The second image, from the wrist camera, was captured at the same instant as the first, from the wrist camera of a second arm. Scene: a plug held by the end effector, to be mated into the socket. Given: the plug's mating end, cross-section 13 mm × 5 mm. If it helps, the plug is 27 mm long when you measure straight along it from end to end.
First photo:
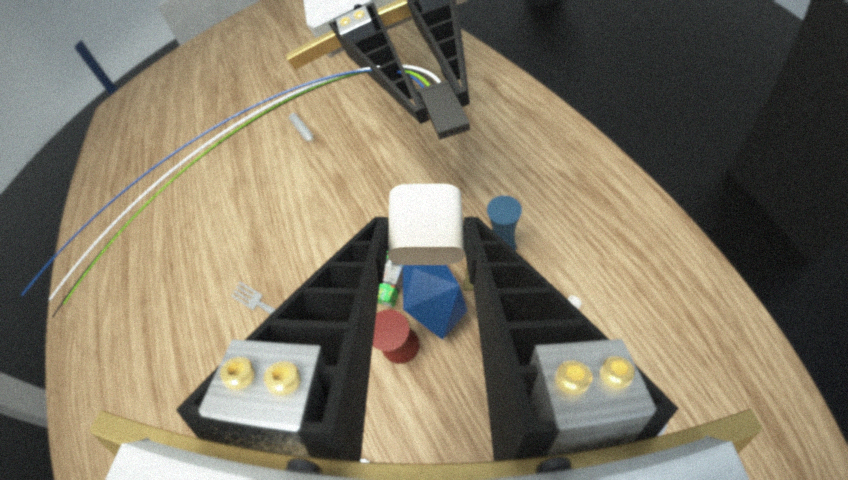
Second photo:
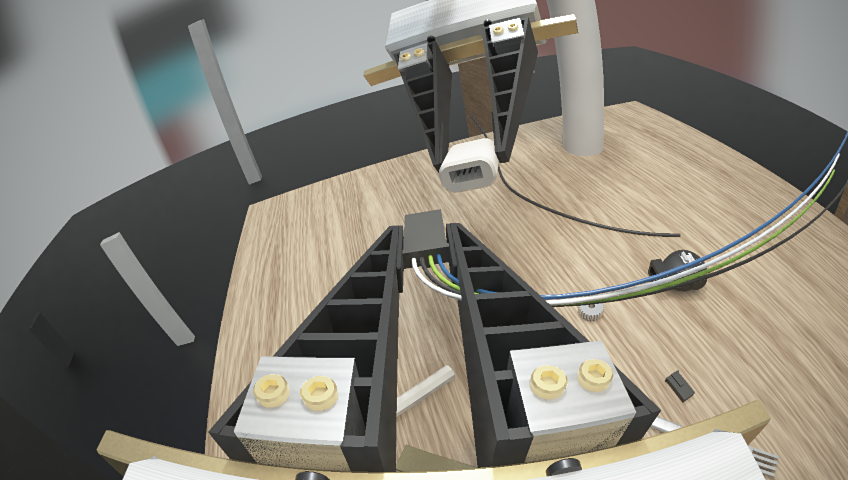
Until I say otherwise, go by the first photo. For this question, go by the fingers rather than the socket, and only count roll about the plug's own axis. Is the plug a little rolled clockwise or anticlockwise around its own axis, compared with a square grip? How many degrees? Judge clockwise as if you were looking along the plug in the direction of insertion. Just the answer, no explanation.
7° anticlockwise

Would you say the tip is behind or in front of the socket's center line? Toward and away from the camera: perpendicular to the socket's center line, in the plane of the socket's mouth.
behind

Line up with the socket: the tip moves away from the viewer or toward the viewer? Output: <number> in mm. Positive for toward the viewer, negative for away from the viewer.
1.8

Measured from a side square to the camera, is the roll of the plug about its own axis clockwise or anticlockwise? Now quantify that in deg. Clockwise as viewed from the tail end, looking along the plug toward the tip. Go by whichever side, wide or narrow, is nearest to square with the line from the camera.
11° anticlockwise

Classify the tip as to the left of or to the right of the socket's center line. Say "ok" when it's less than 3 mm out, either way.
right

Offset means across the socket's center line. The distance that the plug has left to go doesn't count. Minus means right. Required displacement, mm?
11.5 mm

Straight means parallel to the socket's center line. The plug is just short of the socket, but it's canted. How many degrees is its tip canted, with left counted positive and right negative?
-16°

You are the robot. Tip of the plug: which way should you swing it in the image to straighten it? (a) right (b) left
b

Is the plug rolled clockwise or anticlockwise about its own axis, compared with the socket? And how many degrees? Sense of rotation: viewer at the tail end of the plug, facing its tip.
9° clockwise

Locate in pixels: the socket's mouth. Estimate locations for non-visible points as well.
(425, 192)

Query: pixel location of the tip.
(454, 131)

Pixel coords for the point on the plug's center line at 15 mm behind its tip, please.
(442, 106)

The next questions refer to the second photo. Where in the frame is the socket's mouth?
(465, 174)

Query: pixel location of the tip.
(424, 217)

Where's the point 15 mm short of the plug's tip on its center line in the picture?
(425, 238)

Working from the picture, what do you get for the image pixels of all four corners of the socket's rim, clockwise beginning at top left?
(448, 172), (480, 165), (483, 177), (452, 184)

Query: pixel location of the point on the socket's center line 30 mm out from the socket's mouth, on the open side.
(453, 211)

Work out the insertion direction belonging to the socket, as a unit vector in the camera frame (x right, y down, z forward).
[0.24, -0.56, 0.79]

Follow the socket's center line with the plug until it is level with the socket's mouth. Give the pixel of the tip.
(440, 182)

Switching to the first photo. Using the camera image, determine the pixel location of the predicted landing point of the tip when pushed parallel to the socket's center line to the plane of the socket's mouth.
(459, 194)

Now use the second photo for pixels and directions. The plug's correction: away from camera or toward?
Toward the camera.

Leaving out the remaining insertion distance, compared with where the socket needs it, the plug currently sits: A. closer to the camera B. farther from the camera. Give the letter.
B

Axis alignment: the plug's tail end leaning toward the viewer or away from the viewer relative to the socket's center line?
toward

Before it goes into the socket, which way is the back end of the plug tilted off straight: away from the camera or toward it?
The back end is tilted 10° toward the camera.
